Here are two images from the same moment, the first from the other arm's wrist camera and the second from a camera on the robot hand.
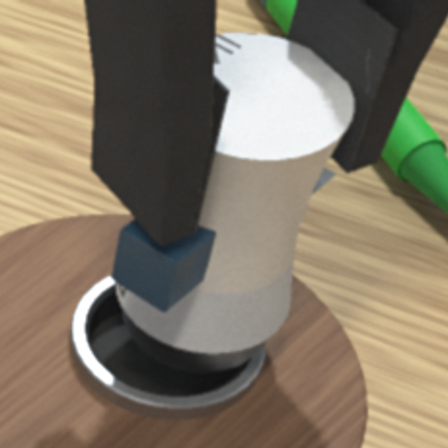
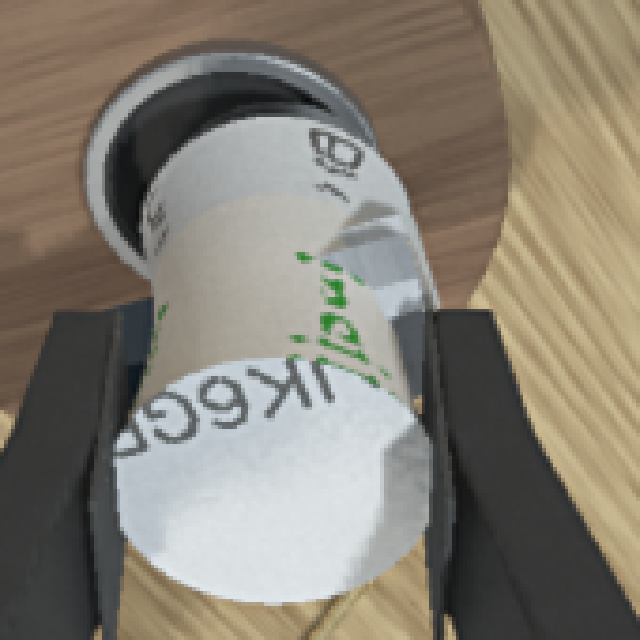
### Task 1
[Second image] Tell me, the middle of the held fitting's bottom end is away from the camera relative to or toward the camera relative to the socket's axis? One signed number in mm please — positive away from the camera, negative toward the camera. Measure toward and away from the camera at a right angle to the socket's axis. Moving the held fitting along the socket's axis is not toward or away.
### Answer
0
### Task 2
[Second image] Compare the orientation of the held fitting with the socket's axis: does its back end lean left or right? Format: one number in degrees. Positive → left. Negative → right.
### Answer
0.0
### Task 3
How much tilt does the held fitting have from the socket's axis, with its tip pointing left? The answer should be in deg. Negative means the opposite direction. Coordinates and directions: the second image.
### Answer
0.0
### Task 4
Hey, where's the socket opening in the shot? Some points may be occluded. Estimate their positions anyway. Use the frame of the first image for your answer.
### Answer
(168,333)
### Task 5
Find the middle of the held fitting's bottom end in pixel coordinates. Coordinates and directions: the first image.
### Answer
(194,321)
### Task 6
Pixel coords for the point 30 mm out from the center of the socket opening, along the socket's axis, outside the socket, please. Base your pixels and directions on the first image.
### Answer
(197,211)
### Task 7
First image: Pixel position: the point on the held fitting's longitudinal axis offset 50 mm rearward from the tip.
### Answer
(250,102)
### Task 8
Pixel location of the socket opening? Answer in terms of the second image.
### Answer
(233,186)
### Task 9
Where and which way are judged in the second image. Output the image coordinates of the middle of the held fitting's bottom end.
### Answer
(277,194)
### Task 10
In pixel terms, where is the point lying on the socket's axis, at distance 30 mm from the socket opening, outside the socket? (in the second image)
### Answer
(226,338)
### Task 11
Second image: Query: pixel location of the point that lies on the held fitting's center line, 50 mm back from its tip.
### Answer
(274,476)
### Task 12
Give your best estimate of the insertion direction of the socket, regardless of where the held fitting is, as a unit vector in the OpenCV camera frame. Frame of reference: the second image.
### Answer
[-0.02, -0.56, 0.83]
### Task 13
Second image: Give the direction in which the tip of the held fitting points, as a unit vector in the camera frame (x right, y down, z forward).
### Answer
[-0.02, -0.56, 0.83]
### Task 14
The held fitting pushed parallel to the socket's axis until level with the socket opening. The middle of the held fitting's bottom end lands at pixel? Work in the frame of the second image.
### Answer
(277,189)
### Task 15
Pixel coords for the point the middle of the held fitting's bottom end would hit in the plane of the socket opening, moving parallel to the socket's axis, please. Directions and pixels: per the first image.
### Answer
(193,325)
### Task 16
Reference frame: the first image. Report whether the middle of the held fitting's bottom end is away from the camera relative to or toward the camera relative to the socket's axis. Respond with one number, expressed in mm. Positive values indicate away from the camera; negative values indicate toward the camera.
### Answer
3
